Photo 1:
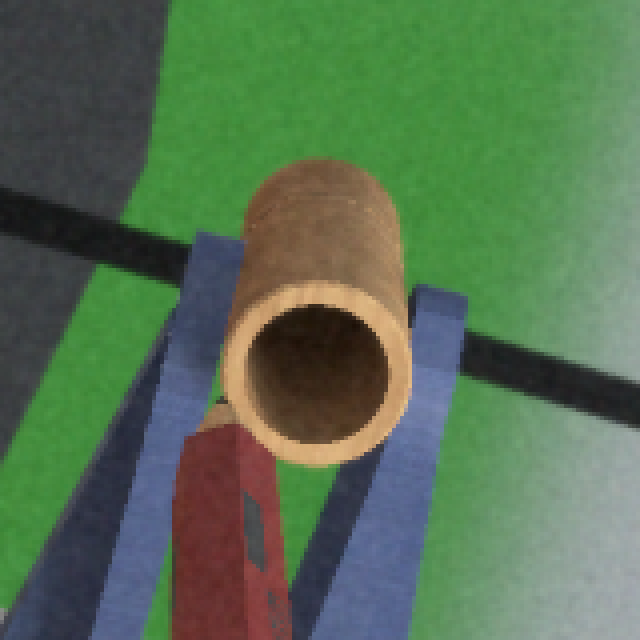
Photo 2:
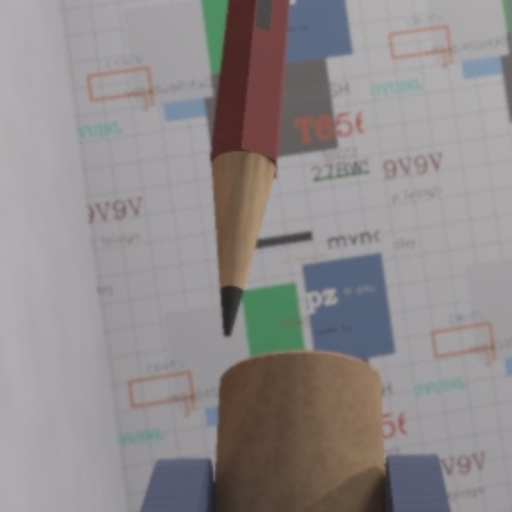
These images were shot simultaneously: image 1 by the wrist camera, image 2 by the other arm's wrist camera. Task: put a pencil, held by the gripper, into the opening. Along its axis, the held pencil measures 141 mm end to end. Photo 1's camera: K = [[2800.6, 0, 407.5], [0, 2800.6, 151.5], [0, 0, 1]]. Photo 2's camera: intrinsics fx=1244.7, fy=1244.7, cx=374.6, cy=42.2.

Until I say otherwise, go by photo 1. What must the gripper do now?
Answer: Tilt the pencil's rear end 3 degrees left, pivoting on its leading end. Move the pencil 7.9 mm right and 2.1 mm to the near side. Then push it straight in.
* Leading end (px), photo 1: (222, 401)
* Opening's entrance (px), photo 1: (316, 374)
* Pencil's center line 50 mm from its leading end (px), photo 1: (228, 603)
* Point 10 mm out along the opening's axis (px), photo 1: (315, 407)
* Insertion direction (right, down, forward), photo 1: [-0.02, -0.19, 0.98]
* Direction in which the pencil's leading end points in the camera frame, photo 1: [-0.07, -0.19, 0.98]
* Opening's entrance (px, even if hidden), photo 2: (300, 379)
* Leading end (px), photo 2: (227, 335)
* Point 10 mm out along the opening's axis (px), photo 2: (301, 289)
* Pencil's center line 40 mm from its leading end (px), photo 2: (257, 24)
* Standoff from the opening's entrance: 3.6 mm
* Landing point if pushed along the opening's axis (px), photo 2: (225, 369)
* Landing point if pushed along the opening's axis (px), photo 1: (223, 389)
